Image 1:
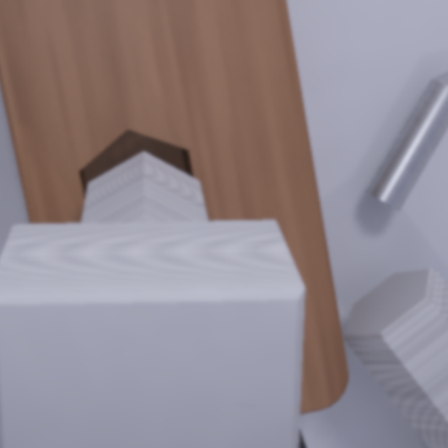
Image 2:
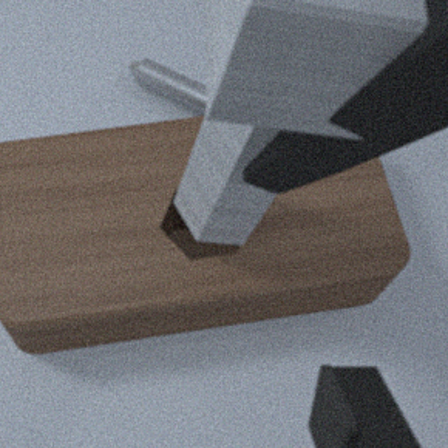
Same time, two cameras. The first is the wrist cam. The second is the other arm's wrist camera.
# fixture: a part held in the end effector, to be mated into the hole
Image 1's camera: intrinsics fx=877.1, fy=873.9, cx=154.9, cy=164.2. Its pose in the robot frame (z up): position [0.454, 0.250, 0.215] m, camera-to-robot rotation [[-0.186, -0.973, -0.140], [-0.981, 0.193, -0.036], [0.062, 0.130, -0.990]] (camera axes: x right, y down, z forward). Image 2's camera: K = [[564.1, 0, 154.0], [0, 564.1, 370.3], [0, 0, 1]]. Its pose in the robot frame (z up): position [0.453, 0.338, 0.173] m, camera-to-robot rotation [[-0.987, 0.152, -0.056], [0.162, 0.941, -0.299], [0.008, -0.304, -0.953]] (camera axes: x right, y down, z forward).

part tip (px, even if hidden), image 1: [144, 210]
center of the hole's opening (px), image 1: [139, 191]
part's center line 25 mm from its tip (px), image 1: [145, 255]
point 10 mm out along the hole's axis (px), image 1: [142, 199]
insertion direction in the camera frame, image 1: [-0.06, -0.13, 0.99]
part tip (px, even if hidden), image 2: [218, 208]
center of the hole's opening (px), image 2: [205, 221]
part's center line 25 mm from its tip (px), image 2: [245, 155]
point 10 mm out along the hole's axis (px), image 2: [209, 201]
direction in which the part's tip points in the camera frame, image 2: [-0.16, 0.25, 0.95]
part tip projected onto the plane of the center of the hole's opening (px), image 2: [216, 219]
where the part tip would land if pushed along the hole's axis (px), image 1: [143, 205]
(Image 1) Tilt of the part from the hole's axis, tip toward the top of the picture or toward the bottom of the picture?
up
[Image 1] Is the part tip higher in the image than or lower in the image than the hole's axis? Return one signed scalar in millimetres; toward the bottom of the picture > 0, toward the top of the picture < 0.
+3.2
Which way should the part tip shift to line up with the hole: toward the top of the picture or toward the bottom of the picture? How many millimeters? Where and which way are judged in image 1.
3.2 mm up
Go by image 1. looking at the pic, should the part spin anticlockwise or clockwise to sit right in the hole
anticlockwise
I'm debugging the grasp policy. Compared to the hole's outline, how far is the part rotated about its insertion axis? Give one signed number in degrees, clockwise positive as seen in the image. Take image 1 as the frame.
10°
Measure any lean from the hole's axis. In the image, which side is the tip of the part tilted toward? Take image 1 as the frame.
Right
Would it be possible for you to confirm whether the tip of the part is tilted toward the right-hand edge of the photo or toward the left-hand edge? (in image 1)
It is tilted toward the right-hand edge.
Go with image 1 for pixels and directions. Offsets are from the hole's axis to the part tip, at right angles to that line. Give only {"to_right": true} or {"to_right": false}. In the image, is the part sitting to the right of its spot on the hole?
{"to_right": true}
